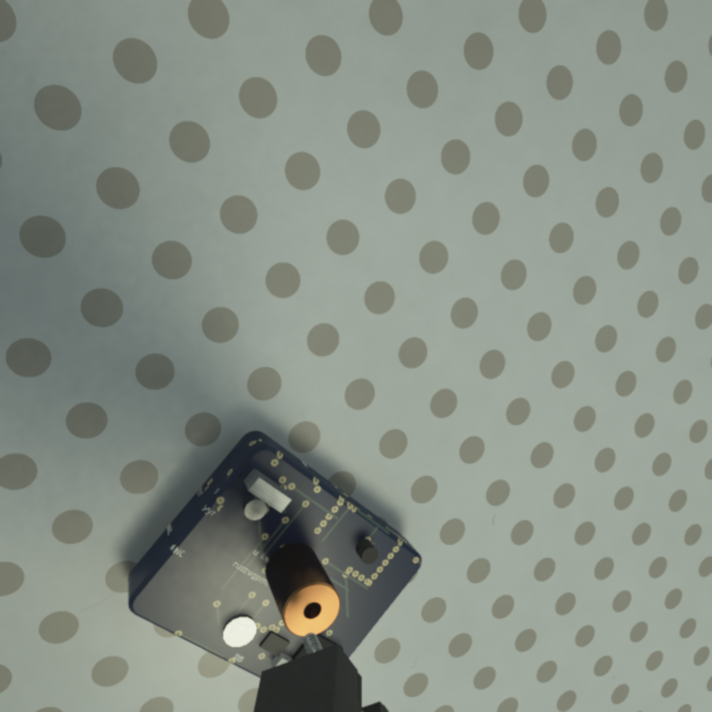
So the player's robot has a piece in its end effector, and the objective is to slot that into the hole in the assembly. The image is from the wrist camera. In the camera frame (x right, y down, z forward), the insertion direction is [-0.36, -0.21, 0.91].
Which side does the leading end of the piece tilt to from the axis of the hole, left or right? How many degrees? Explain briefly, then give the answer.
Leading end at (309,638)
10 mm back along its center line: (324,674)
If it were straight, that would be at (325,674)
The difference has a component of 0.7 px left
At about 5.74 px/mm, that's 0.7 / 5.74 = 0.1 mm
Its back end leans asin(0.1 / 10) = 1° that way, so its leading end points right
Answer: 1° right
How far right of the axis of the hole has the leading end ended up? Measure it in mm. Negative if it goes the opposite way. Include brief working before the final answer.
Leading end at (309,638), hole at (312,610)
Gap along the axis ≈ 6.4 mm
Pushed straight in, it lands at (300,618)
Its miss has a component of 14.1 px left
Scale that way ≈ 5.01 px/mm
Offset = 14.1 / 5.01 = 2.8 mm
Answer: -2.8
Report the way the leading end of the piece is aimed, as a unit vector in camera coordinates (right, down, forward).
[-0.34, -0.21, 0.91]
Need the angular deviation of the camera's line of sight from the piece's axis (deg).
41
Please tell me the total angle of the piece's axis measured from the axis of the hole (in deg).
1
